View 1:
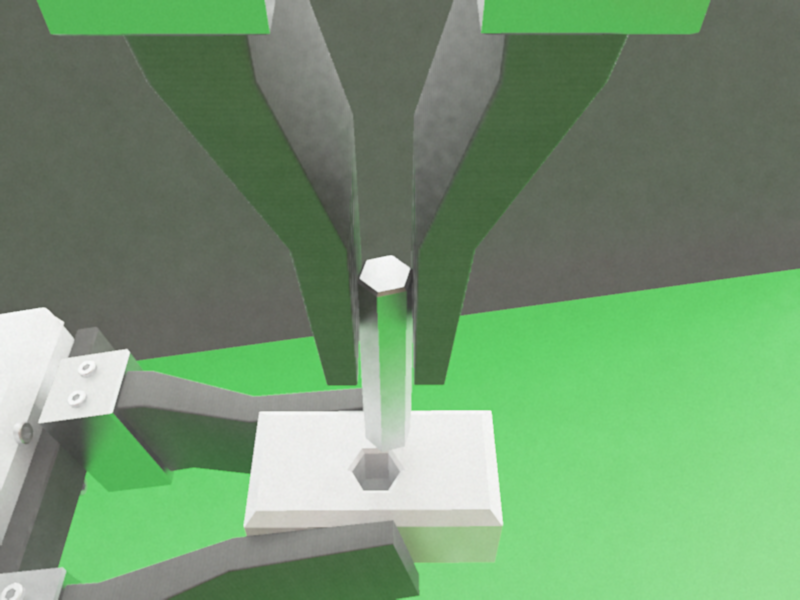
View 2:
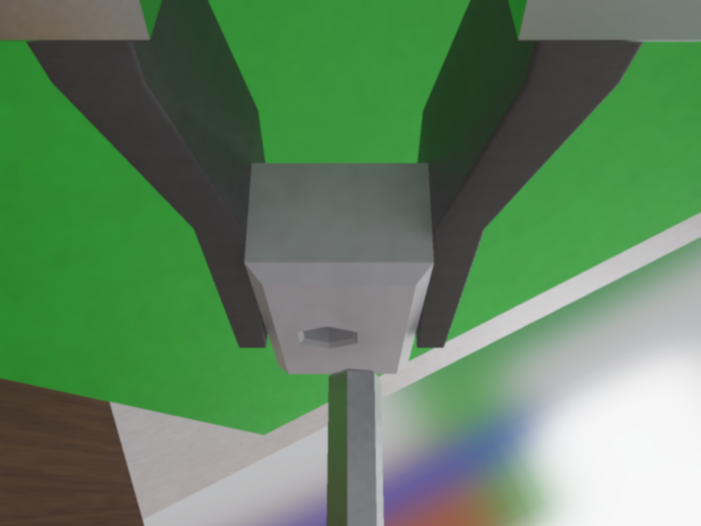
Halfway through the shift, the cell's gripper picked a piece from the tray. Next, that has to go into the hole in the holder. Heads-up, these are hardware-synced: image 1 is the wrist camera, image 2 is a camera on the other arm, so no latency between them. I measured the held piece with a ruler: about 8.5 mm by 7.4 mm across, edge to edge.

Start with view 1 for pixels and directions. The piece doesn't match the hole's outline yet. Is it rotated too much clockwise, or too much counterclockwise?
It's rotated too much counterclockwise.

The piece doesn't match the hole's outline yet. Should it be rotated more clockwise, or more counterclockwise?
It should be rotated more clockwise.

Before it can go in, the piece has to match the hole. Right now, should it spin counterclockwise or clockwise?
clockwise

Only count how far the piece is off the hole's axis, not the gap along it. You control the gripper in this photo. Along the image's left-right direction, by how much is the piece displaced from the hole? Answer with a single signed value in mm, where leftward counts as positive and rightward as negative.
-2.4 mm

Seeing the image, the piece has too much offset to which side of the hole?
The right

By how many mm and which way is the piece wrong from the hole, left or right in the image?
2.4 mm right

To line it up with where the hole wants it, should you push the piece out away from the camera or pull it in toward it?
Pull in

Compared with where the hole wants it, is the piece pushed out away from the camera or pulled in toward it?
Pushed out

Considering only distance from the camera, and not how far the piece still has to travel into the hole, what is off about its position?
It is too far from the camera
